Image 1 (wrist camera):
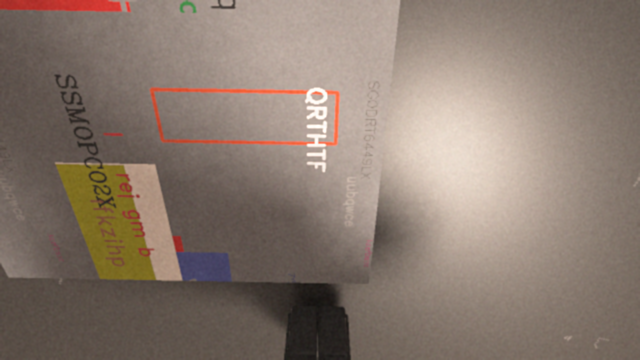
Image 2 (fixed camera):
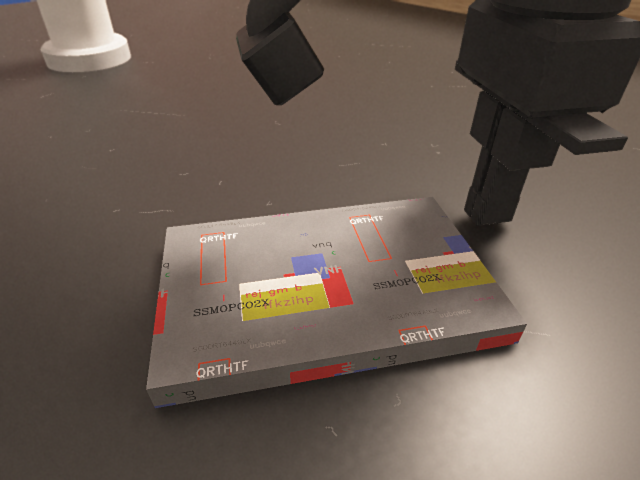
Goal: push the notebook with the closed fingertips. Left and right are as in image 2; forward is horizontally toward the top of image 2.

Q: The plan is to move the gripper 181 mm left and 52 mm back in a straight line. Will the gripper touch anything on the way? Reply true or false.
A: true
